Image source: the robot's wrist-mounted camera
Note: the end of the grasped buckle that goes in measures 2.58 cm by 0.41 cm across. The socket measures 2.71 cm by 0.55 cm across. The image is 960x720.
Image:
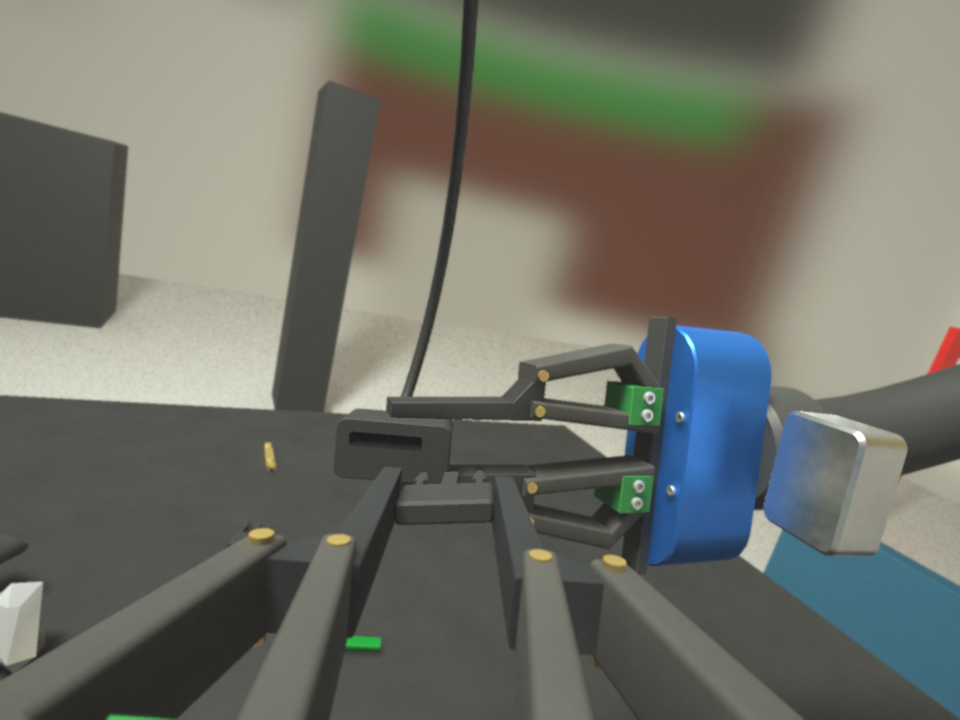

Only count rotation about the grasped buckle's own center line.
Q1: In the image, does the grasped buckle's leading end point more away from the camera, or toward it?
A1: Away
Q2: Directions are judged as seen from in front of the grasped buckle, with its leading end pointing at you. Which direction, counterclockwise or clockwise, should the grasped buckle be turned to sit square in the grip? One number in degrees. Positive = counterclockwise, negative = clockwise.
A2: 7
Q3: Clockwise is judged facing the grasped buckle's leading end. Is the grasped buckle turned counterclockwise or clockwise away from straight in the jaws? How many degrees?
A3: 7 deg clockwise
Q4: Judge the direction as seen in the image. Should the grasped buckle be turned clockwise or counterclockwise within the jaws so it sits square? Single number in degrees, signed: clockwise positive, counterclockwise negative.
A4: 7
